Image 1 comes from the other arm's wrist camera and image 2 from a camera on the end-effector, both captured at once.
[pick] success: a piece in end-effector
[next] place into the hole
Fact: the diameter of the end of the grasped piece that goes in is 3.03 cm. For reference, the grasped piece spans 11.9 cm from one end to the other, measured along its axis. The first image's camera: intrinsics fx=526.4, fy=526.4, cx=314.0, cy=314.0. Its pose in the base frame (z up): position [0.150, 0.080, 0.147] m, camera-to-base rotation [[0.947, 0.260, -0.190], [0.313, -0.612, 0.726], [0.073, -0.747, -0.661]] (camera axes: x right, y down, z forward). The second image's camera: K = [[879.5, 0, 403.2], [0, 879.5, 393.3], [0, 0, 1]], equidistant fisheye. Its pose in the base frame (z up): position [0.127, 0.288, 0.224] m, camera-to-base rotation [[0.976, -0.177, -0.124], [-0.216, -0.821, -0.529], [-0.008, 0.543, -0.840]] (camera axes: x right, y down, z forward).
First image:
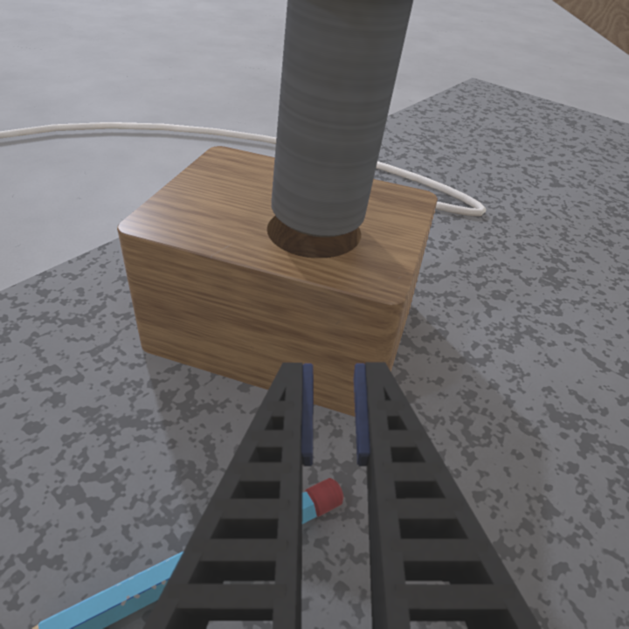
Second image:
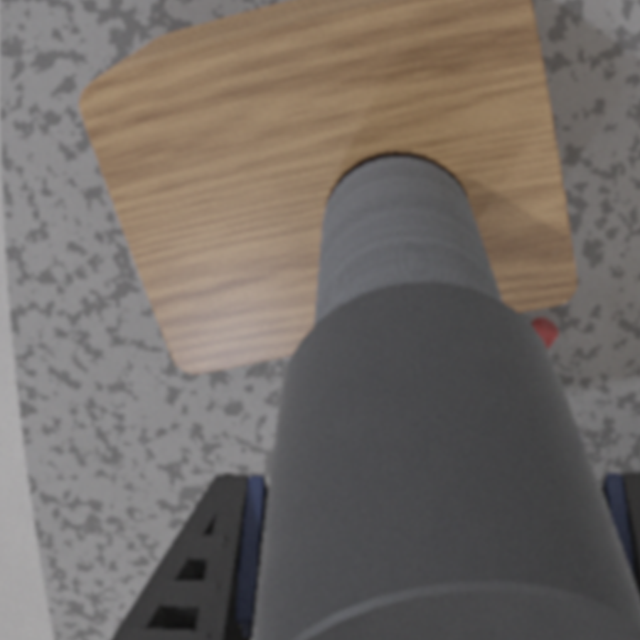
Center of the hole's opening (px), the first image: (314, 230)
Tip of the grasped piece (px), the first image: (317, 213)
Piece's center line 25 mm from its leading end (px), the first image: (328, 139)
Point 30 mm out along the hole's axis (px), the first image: (321, 142)
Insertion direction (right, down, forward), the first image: [-0.07, 0.75, 0.66]
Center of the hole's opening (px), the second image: (398, 221)
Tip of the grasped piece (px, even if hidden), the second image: (397, 225)
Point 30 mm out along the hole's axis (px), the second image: (396, 283)
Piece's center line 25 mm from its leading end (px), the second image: (404, 278)
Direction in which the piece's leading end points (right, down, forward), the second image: [-0.05, -0.54, 0.84]
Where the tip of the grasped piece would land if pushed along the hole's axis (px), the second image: (398, 215)
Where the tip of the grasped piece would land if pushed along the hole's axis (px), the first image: (316, 228)

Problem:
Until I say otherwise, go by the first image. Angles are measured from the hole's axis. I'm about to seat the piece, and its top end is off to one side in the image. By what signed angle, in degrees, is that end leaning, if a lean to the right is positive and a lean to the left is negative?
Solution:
3°

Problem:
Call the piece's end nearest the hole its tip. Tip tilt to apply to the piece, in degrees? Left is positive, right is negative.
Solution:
-3°

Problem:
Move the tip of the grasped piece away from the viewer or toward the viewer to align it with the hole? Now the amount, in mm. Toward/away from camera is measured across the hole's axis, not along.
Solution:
Toward, 1.2 mm

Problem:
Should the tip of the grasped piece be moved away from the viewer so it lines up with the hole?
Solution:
No

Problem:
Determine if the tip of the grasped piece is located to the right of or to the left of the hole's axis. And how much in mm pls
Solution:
Right, 0.6 mm

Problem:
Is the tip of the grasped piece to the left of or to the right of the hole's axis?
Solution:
Right

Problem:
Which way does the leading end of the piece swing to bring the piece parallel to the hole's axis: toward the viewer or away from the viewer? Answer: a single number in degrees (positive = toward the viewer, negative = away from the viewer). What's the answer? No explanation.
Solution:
1

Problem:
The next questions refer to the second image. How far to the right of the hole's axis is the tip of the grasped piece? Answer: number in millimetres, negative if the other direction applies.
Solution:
-0.1
